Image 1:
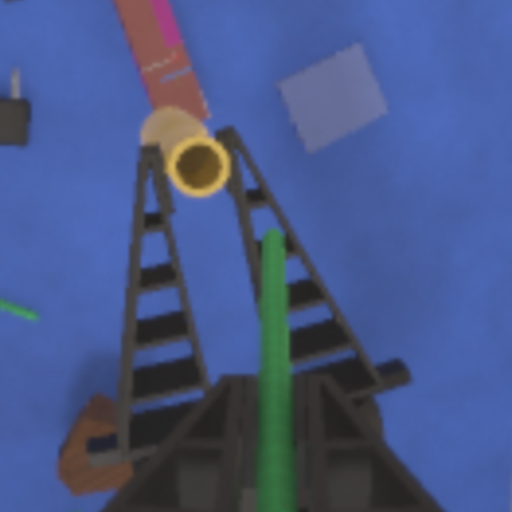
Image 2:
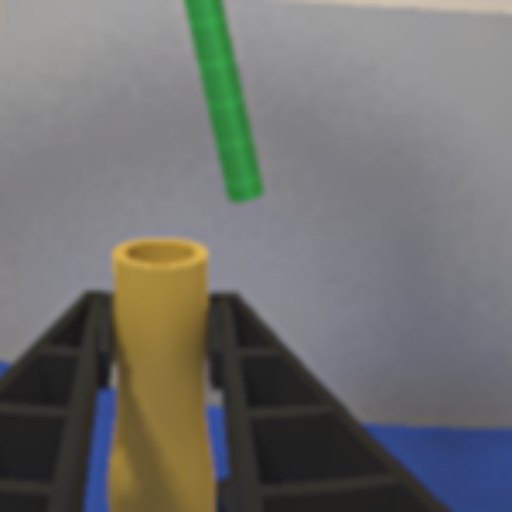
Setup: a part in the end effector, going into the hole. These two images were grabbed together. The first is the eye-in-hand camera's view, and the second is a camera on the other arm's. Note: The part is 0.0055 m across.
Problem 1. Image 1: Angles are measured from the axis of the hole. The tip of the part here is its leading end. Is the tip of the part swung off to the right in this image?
Yes.

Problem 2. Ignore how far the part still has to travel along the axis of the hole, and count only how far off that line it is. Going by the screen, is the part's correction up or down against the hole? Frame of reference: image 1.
The correction is up on the screen.

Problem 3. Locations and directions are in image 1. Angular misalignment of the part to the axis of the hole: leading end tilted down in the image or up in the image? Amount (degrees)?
Up, 5°

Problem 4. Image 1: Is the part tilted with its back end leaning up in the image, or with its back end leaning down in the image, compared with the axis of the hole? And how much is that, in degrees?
Down, 5°

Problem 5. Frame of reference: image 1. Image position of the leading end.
(273, 238)

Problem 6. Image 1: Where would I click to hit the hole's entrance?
(199, 166)

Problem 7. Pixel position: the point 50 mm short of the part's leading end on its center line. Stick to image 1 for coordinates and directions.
(274, 309)

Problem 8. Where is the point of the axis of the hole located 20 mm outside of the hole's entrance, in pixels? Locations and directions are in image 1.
(209, 177)

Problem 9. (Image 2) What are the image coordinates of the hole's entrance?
(160, 252)

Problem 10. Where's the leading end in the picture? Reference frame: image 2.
(246, 195)

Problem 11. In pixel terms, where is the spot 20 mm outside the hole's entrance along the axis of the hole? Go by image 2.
(160, 144)

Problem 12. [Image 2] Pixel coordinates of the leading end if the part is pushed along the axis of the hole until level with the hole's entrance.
(244, 294)

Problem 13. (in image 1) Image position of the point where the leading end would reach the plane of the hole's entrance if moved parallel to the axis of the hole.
(261, 226)

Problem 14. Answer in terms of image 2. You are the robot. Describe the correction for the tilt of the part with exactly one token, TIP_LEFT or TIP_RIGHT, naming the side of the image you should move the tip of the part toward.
TIP_LEFT

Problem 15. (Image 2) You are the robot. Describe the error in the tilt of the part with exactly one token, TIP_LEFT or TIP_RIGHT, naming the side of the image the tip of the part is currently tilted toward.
TIP_RIGHT
